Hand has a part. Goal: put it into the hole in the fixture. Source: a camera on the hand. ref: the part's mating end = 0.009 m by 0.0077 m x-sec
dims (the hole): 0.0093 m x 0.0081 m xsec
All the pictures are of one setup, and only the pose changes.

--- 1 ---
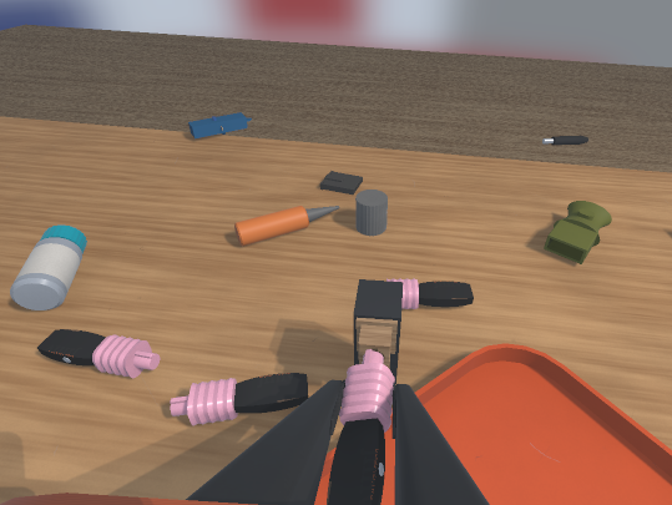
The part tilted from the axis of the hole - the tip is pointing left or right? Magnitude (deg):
1.4° right

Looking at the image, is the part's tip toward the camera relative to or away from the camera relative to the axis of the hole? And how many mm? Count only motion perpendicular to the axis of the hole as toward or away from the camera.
2 mm toward

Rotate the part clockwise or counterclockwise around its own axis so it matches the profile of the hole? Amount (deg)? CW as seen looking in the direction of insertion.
22.2° clockwise

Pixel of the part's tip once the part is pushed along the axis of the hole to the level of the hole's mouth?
[373, 353]

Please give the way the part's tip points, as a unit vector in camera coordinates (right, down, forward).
[0.09, -0.61, 0.78]

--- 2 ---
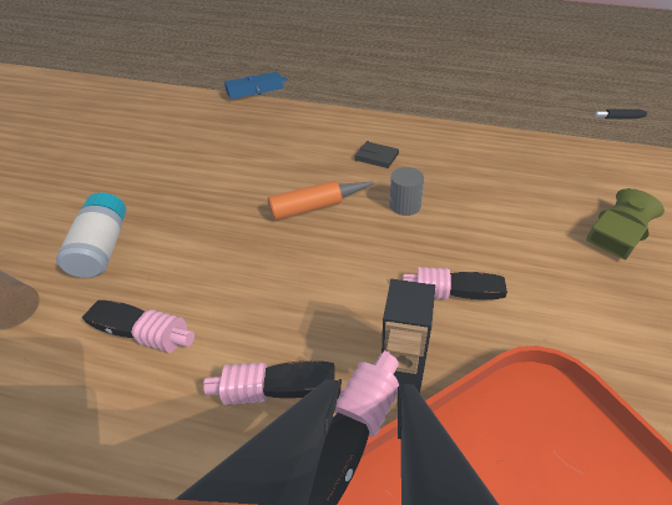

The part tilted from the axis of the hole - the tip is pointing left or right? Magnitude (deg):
18.6° right

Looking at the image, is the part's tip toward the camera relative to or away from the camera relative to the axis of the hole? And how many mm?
3 mm toward

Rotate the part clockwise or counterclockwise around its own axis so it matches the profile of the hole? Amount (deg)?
14.5° clockwise

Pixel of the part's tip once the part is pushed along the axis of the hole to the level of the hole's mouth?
[390, 356]

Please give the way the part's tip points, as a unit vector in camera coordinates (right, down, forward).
[0.46, -0.61, 0.64]

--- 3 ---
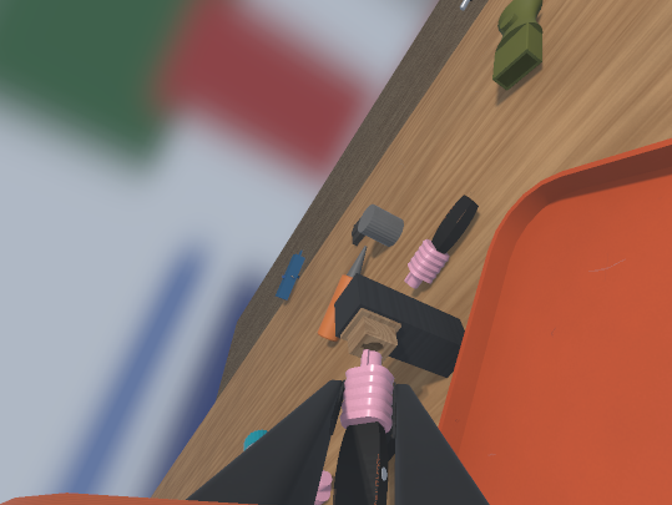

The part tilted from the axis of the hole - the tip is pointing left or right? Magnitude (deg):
11.2° right

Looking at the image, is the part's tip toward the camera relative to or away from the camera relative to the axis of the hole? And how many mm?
1 mm away

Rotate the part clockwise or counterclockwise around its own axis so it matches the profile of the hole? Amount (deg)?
32.0° counterclockwise

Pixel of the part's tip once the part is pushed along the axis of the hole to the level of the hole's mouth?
[371, 352]

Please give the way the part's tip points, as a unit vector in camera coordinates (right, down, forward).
[0.05, -0.69, 0.72]

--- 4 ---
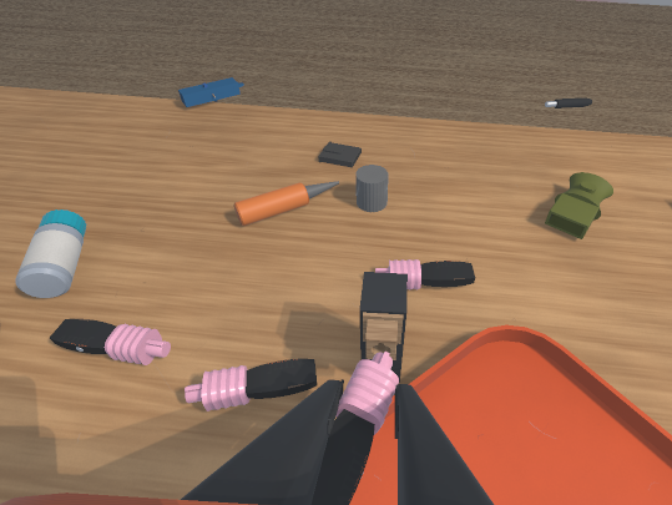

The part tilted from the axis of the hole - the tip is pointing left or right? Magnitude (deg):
16.4° right

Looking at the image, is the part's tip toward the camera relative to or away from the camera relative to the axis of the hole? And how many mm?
4 mm toward

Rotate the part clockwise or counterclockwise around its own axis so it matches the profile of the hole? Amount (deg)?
15.0° counterclockwise

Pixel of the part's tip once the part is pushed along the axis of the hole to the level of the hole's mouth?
[384, 344]

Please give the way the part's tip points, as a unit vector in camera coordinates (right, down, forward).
[0.32, -0.54, 0.78]

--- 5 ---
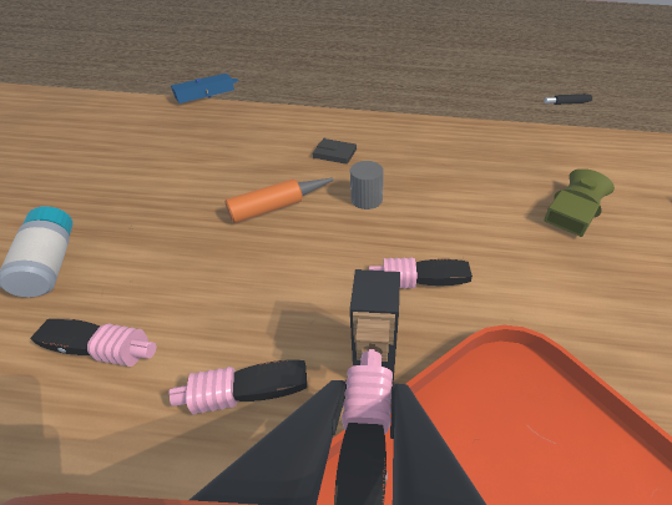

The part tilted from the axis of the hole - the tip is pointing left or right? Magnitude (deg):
0.0°

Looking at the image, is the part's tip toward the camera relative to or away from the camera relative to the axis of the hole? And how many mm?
0 mm

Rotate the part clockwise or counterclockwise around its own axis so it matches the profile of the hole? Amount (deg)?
0.0°

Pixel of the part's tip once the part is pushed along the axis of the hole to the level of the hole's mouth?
[372, 351]

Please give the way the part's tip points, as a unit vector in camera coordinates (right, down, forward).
[0.05, -0.69, 0.72]

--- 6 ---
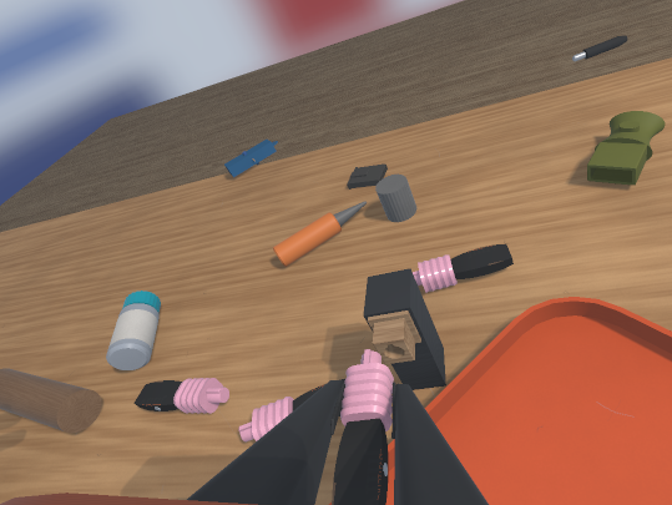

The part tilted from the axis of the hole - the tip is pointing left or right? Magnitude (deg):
0.0°

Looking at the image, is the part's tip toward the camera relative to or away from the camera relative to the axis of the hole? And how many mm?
3 mm away

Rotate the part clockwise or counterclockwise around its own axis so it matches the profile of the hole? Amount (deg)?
1.6° counterclockwise

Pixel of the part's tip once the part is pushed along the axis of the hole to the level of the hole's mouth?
[371, 355]

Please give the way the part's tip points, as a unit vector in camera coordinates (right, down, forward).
[0.04, -0.62, 0.78]

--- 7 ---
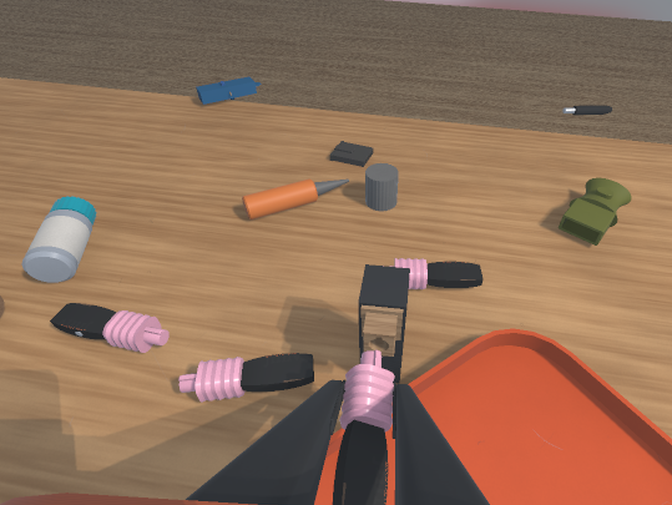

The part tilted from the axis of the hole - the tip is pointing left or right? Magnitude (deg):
3.1° left

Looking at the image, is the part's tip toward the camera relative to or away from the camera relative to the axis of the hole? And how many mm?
1 mm away

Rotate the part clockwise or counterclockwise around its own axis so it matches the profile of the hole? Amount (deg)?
29.9° counterclockwise

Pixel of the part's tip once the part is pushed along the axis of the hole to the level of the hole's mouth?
[373, 346]

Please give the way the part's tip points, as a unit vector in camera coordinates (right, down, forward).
[0.05, -0.69, 0.72]
